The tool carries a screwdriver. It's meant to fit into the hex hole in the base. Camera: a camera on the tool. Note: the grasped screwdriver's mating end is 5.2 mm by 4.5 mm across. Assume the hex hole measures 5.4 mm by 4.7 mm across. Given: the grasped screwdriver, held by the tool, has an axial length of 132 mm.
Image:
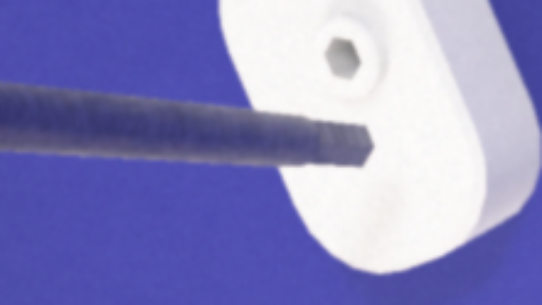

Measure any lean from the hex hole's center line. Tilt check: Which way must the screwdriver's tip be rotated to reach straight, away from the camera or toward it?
The tip must be rotated 11° toward the camera.
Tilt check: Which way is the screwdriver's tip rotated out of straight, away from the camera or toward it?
The tip is rotated 11° away from the camera.
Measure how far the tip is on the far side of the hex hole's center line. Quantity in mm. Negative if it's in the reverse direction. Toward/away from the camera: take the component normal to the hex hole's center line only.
-5.6
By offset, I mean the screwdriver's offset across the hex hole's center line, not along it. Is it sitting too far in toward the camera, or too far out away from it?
Too far in toward the camera
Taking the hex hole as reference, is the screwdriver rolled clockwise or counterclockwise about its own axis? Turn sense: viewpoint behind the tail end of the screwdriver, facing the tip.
counterclockwise
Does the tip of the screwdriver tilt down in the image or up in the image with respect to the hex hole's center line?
down
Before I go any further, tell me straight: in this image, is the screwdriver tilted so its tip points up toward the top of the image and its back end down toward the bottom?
No
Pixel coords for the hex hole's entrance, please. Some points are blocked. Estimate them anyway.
(342, 58)
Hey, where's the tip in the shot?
(355, 146)
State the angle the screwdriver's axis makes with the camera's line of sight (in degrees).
33
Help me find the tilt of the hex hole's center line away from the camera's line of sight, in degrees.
42
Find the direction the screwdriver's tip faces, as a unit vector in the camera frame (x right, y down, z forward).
[0.39, 0.12, 0.91]
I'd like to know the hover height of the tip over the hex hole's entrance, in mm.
9.1
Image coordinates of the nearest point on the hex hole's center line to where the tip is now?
(286, 77)
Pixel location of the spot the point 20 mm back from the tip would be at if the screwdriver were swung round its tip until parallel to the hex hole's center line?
(218, 204)
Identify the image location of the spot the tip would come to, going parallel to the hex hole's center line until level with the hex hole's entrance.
(409, 123)
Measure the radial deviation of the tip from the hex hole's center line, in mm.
10.7
